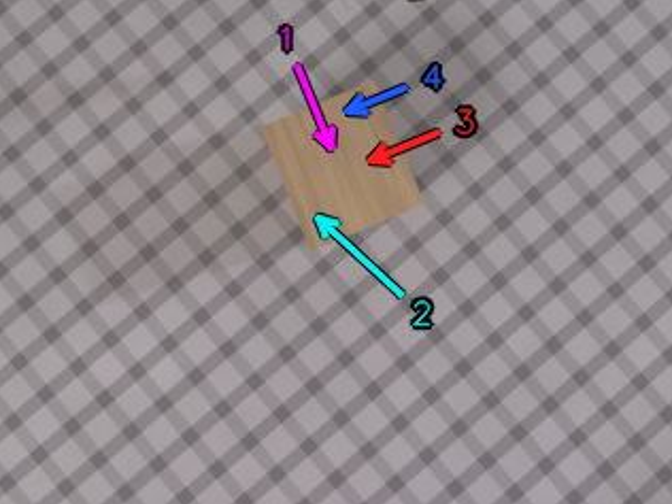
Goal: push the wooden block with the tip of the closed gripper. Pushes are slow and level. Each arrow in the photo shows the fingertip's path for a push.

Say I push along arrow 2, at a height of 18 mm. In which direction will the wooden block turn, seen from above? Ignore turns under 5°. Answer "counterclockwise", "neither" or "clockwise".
clockwise
